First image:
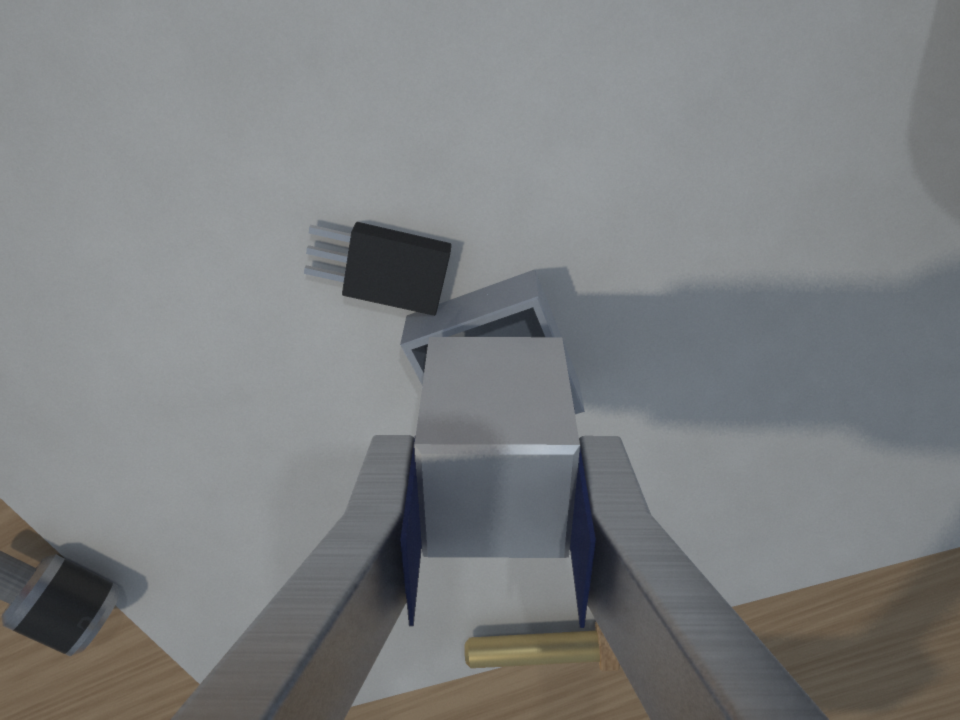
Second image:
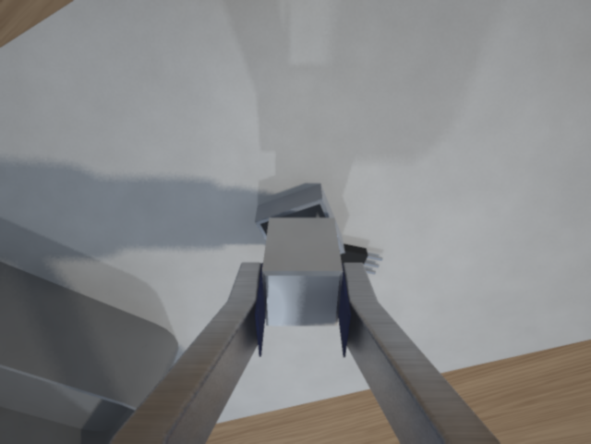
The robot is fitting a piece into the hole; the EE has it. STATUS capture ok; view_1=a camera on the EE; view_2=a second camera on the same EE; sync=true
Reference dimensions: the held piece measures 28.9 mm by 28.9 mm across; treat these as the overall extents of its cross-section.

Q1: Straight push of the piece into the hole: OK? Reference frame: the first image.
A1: Not yet. Turn the piece 22 degrees counterclockwise, as seen from its back end. Then slide it straight in.
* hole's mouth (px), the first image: [495, 380]
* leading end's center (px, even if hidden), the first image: [494, 387]
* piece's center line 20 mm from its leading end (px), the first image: [495, 444]
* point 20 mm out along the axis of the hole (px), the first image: [495, 432]
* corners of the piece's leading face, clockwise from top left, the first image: [435, 338], [555, 339], [549, 432], [439, 432]
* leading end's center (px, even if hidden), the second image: [301, 242]
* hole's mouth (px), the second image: [301, 238]
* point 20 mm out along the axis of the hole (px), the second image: [301, 266]
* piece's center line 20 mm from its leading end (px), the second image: [301, 270]
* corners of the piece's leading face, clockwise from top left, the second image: [272, 218], [331, 218], [328, 264], [274, 264]
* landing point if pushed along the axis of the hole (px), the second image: [301, 238]
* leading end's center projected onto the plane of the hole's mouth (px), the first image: [494, 380]
